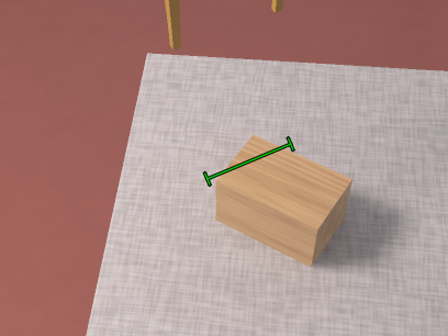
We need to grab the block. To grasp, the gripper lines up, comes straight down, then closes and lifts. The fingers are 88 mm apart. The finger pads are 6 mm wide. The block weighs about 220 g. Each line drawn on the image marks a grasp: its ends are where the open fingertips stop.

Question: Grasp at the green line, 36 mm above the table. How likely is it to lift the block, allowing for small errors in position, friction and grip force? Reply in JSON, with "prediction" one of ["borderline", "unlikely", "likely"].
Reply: {"prediction": "unlikely"}
